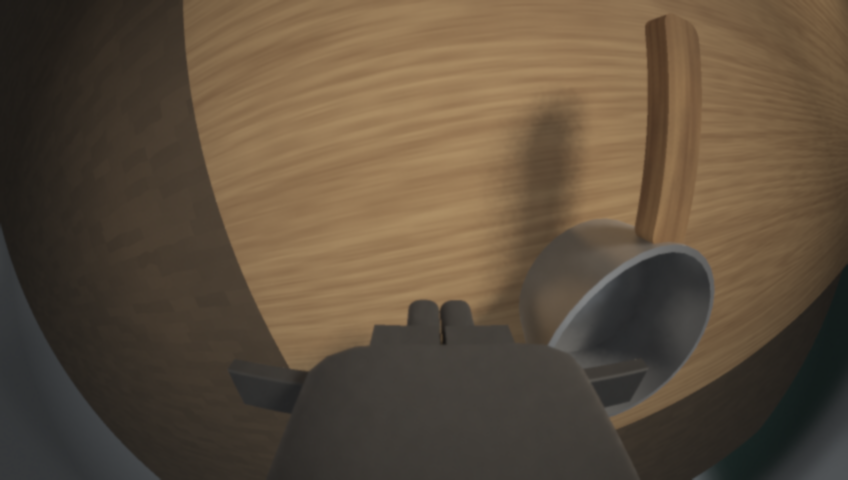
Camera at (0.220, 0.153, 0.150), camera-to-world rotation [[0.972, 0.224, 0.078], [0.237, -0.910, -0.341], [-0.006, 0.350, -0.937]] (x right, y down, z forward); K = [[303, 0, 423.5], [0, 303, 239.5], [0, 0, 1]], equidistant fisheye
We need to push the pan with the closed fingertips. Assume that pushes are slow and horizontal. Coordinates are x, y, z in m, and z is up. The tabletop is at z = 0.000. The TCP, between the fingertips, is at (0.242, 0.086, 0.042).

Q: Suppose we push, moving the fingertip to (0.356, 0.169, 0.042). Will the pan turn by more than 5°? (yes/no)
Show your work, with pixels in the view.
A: The push goes from (439, 308) to (698, 196).
In the view, it goes mostly right.
The center of mass is at (610, 302). Projected to the push's height, it's at (626, 319).
The push's line passes above the center of mass.
Pushing right, above the center of mass, turns it clockwise.
Answer: yes
